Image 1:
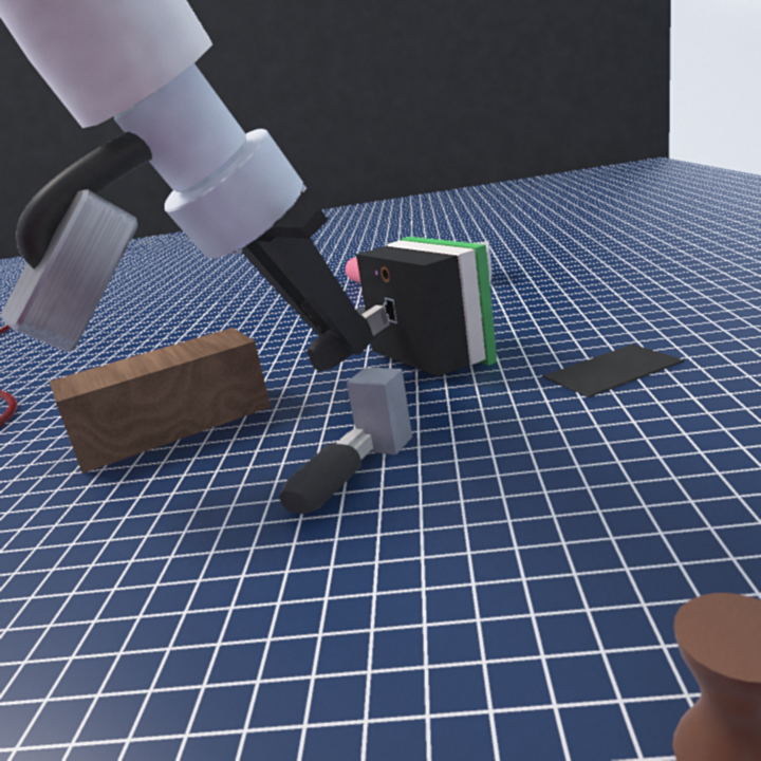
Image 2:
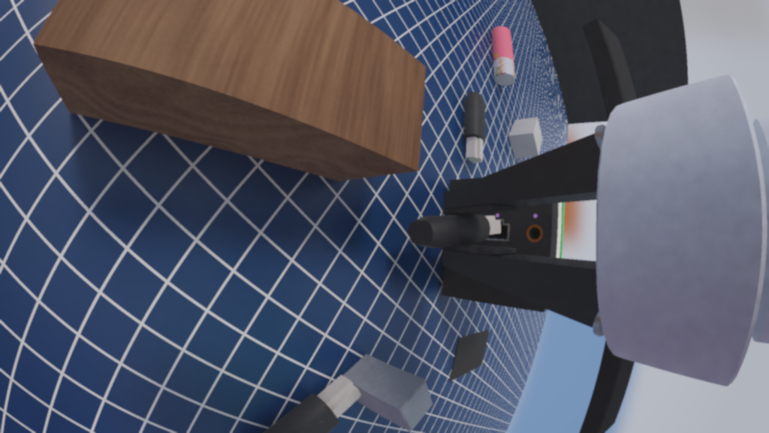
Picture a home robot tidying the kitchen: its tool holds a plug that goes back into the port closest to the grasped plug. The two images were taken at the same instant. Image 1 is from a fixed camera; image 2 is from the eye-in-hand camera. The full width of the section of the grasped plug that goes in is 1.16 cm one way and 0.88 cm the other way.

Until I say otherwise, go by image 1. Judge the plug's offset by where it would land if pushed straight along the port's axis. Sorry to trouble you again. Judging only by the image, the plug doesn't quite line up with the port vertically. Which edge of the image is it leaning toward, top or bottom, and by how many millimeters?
Bottom, 1 mm

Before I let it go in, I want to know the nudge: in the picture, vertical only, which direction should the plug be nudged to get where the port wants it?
Up

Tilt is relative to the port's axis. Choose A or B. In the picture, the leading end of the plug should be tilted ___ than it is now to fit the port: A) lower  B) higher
A

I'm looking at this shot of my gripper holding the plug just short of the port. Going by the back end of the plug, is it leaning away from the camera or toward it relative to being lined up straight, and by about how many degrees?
Toward the camera, 4°

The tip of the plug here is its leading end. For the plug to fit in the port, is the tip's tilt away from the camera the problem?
Yes

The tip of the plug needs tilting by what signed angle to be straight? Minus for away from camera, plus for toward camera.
+4°

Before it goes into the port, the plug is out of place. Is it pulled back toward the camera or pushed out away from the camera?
Pushed out
